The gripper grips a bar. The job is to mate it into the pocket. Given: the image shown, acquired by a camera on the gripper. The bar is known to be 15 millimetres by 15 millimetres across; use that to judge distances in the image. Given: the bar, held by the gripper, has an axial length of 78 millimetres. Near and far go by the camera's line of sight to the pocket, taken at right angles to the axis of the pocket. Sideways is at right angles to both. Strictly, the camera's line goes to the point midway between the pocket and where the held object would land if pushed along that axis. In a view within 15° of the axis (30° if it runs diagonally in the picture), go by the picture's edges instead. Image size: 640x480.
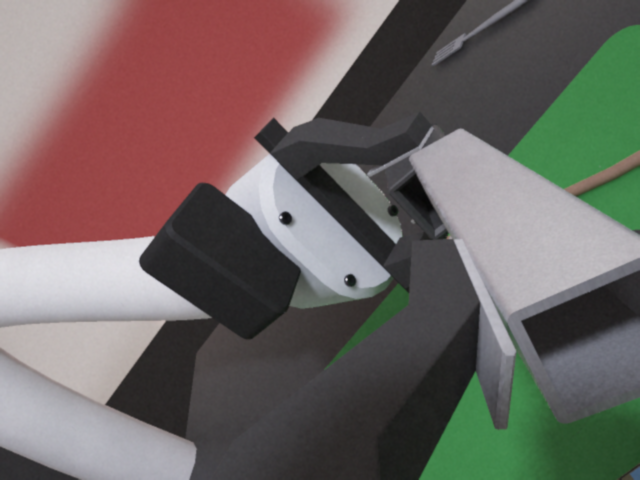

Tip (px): (447, 167)
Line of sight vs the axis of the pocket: 22°
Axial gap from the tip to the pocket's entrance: 3 mm

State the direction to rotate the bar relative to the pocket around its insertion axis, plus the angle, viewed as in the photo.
counterclockwise, 13°

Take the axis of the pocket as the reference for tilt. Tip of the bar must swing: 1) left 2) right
2

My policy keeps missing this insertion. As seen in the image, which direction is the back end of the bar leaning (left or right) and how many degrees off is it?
Right, 3 degrees

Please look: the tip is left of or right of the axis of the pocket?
Right

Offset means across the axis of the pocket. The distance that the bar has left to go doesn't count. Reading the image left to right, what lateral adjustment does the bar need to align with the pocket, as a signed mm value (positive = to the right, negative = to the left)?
-5 mm

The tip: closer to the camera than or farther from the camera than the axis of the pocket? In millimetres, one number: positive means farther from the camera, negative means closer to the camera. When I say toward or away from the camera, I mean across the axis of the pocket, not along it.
-7

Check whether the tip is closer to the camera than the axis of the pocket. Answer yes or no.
Yes

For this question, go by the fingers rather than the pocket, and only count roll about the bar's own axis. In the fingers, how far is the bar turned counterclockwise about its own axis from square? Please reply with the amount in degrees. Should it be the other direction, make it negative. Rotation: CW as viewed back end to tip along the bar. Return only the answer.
26

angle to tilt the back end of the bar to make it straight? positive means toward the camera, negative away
-4°
